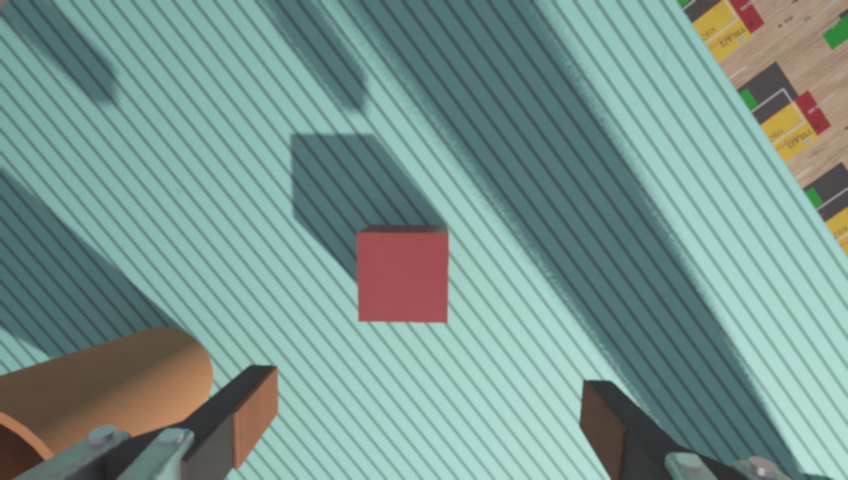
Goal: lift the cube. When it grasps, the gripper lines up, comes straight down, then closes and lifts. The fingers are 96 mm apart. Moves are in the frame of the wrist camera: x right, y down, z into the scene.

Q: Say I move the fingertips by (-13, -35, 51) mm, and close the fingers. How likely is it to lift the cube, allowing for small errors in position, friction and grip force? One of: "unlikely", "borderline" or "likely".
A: borderline

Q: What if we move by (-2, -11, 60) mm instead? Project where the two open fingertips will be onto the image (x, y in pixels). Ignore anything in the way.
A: (318, 318) and (526, 327)

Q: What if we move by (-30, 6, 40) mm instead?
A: (241, 369) and (471, 379)

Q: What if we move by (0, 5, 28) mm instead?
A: (303, 375) and (552, 387)

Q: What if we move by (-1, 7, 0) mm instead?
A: (275, 412) and (577, 426)

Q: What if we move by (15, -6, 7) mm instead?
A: (330, 365) and (617, 378)

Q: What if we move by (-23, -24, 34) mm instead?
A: (251, 298) and (489, 308)

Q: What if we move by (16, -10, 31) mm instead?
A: (346, 335) and (591, 345)
